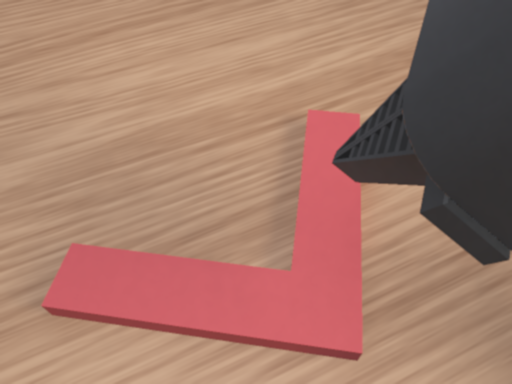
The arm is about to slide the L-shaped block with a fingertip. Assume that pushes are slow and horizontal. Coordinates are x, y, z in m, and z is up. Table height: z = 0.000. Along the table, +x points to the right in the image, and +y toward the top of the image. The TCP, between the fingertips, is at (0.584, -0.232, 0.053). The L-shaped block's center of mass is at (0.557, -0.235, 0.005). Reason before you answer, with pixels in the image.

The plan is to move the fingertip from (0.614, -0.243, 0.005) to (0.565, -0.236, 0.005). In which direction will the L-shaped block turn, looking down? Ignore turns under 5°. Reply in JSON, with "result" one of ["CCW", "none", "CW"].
Center of mass: (266, 243)
Path: (400, 260) to (285, 245)
The line of the push goes through the center of mass.
That leaves almost no lever to turn it.
Answer: {"result": "none"}
